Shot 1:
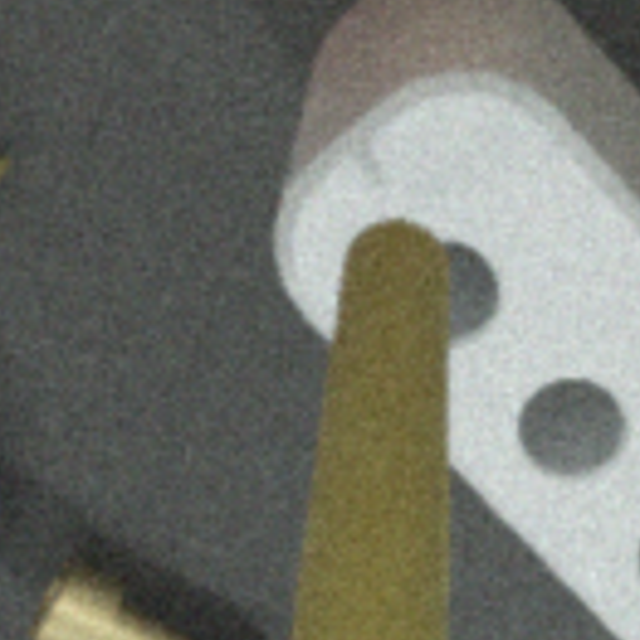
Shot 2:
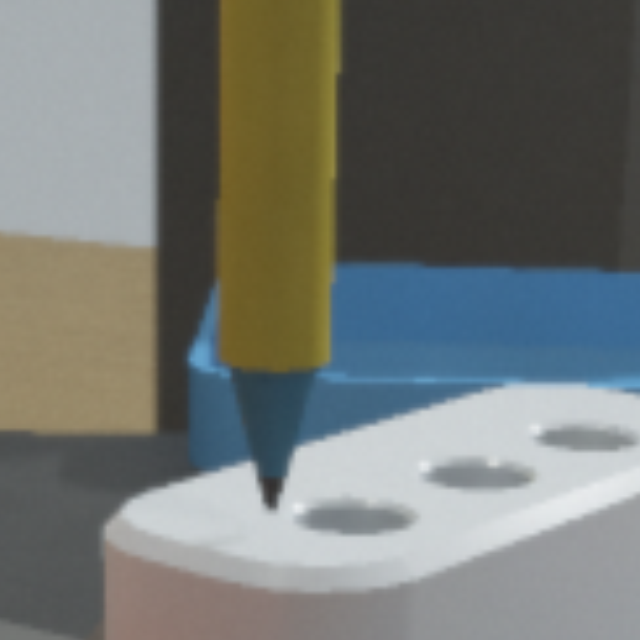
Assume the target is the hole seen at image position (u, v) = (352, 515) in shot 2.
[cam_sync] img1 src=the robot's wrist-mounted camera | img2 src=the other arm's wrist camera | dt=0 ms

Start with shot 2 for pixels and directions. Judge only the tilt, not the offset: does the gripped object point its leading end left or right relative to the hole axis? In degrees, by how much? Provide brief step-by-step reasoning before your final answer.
Leading end at [271, 510]
30 mm back along its center line: [277, 141]
If it were straight, that would be at [277, 141]
The difference has a component of 0.0 px left
At about 12.77 px/mm, that's 0.0 / 12.77 = 0.0 mm
Its rear end leans asin(0.0 / 30) = 0° that way
Answer: 0 degrees

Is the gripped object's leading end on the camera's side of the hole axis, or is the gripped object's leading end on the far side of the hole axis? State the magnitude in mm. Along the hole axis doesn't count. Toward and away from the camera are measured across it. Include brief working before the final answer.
Shot 2: leading end at [271, 510], hole at [352, 515]
Shot 1: leading end at [399, 221], hole at [443, 293]
Let g be the gap along the axis, d the offset away from shot 2's camera, and s the offset to the right in shot 2
s ≈ -6.8 mm
In shot 2 it looks 0.2 mm out along the axis: 0.96 g + 0.28 d = 0.2
In shot 1 it looks -4.0 mm across the axis (right is positive): 0.98 d - 0.18 s = -4.0
Solving: g = 1.8 mm, d = -5.3 mm
Answer: camera's side, 5.3 mm

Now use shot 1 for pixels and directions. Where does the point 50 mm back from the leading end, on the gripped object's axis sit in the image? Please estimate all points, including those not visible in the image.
[382, 453]

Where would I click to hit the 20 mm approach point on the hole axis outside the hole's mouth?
[442, 376]

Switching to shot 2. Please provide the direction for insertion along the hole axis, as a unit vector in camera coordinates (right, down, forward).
[-0.03, 0.94, 0.34]

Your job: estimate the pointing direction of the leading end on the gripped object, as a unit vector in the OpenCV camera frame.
[-0.03, 0.94, 0.34]

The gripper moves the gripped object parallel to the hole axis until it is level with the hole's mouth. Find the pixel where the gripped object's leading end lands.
[270, 531]

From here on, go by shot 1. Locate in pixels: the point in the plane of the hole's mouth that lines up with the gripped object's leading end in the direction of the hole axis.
[400, 214]

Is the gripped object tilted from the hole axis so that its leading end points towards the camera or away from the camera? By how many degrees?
0 degrees
